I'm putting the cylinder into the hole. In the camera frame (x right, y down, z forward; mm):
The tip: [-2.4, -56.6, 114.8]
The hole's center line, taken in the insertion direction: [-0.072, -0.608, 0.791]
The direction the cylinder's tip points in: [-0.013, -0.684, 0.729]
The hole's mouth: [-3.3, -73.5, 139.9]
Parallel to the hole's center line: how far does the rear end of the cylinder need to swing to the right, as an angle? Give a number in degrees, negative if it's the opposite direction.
3
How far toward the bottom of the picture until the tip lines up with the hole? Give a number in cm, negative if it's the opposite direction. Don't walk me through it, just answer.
0.20
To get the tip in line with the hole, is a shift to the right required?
yes
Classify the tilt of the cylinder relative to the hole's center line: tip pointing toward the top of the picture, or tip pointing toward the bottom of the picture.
up
